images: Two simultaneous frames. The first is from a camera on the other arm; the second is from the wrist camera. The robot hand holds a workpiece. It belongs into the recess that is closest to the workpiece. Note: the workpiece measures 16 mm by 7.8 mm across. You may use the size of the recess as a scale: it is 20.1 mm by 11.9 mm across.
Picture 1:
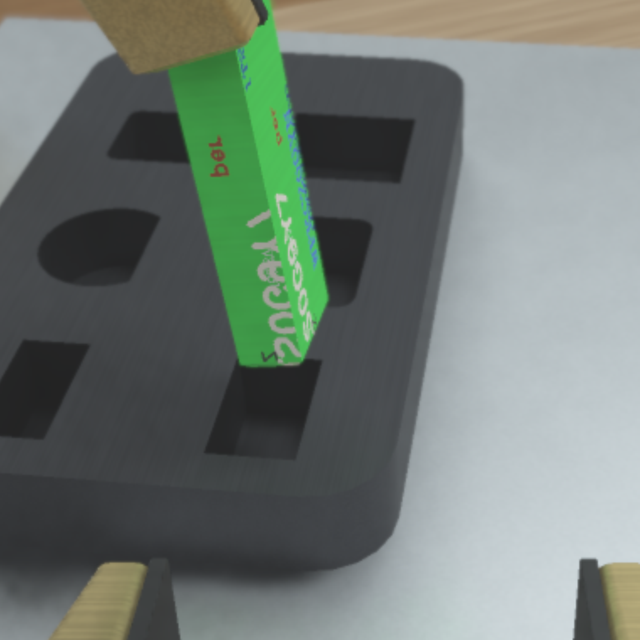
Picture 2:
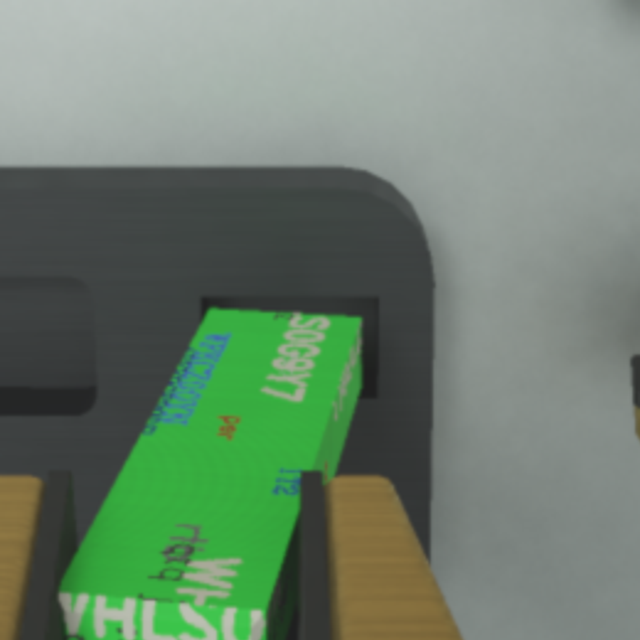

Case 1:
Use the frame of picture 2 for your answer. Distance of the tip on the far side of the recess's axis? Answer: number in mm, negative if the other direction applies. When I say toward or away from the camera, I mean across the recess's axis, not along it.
-3.9
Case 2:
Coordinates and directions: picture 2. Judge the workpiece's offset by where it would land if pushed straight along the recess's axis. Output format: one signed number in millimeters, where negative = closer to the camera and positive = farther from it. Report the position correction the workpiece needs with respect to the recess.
3.9
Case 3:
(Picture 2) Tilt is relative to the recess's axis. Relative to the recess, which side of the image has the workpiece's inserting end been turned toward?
Right
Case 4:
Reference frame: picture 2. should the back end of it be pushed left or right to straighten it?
right
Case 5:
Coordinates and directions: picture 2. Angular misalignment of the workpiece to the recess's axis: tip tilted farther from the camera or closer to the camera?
Closer
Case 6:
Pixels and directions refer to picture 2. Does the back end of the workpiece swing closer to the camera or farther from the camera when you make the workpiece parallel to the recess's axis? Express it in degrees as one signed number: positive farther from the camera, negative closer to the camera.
-8.9
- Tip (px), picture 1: (287, 337)
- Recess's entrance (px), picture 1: (265, 404)
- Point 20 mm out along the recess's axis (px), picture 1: (250, 282)
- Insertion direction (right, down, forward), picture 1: [0.00, 0.73, 0.68]
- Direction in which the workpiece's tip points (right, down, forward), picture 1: [0.12, 0.83, 0.55]
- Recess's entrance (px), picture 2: (289, 347)
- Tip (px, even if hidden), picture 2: (287, 343)
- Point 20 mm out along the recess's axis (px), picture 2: (285, 402)
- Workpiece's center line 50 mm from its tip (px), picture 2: (178, 604)
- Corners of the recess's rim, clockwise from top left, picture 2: (199, 296), (379, 296), (378, 398), (201, 397)
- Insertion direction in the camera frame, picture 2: [0.04, -0.25, 0.97]
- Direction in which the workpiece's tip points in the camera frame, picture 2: [0.18, -0.38, 0.91]
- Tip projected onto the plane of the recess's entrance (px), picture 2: (289, 314)
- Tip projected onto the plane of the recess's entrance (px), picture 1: (294, 406)
